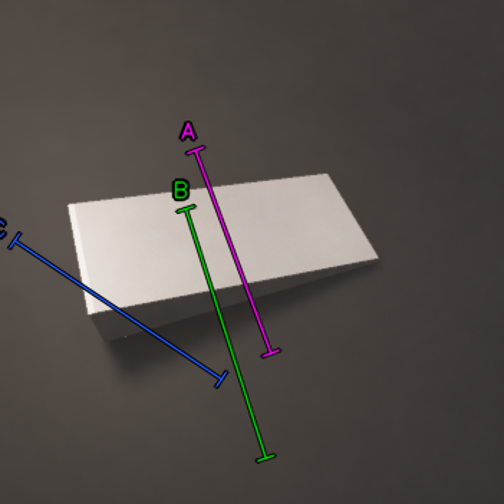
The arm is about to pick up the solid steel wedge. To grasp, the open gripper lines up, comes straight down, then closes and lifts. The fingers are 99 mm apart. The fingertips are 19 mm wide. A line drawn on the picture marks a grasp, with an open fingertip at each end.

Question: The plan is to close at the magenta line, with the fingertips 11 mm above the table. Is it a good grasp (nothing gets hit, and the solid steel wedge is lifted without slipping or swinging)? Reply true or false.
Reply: true
